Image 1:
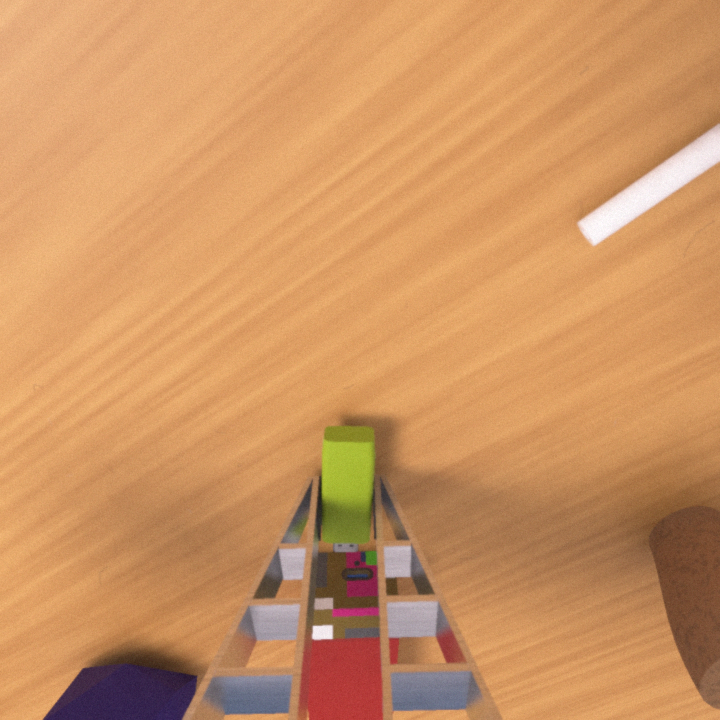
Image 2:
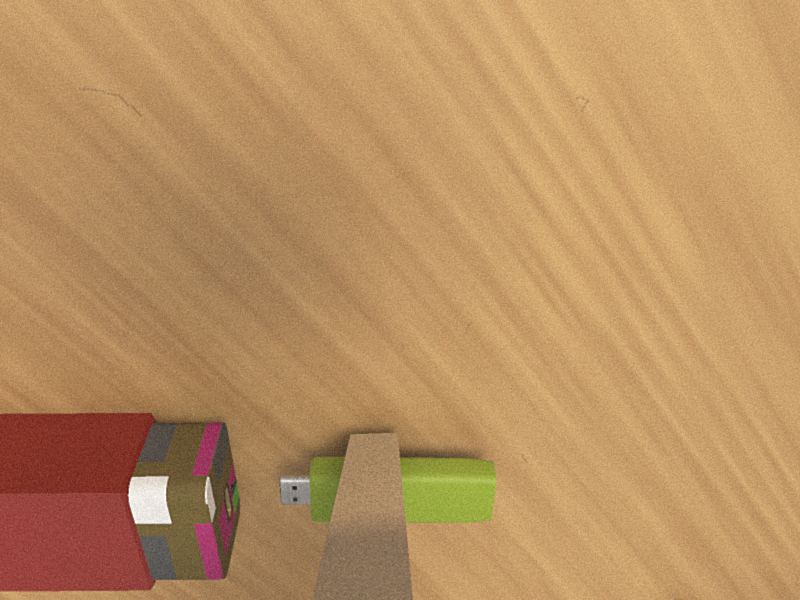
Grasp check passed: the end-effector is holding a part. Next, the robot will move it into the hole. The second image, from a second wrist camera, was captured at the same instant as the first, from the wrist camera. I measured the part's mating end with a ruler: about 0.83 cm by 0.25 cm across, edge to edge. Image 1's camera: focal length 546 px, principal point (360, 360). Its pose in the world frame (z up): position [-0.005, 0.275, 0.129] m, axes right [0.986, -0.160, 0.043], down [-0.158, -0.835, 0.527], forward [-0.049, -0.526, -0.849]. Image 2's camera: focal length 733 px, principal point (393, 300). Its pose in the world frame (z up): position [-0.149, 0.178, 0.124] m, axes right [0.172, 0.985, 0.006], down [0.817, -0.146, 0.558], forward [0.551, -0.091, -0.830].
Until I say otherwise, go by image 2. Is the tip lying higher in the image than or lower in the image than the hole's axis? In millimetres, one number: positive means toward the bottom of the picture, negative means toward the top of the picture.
-2.8
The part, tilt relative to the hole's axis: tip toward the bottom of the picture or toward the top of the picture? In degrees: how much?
Up, 0.8°
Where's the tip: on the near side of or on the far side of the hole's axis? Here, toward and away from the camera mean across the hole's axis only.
Near side
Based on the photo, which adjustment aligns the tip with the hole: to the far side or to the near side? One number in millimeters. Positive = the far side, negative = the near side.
2.9
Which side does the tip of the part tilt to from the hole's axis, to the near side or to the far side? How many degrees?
Near side, 1.3°
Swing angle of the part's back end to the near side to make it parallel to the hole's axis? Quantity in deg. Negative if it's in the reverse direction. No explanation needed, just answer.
1.3
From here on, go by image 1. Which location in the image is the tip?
(345, 549)
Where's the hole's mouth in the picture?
(357, 574)
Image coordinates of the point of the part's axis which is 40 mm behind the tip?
(348, 455)
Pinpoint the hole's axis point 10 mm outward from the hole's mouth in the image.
(357, 554)
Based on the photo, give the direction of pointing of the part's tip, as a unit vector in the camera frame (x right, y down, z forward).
[-0.04, 0.85, 0.52]
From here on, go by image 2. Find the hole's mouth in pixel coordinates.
(228, 502)
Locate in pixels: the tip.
(280, 489)
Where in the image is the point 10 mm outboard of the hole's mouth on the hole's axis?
(271, 502)
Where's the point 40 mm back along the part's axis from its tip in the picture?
(457, 490)
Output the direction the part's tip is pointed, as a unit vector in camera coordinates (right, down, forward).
[-1.00, -0.01, -0.02]
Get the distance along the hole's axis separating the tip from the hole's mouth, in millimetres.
12.4 mm
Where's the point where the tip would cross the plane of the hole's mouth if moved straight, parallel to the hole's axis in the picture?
(225, 489)
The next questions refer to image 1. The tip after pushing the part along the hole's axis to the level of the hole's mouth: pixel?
(345, 573)
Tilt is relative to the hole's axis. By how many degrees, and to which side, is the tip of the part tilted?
1.5° to the left
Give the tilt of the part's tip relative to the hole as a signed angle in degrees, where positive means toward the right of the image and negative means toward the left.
-1.5°
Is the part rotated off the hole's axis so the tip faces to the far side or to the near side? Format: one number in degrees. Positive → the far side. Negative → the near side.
-0.4
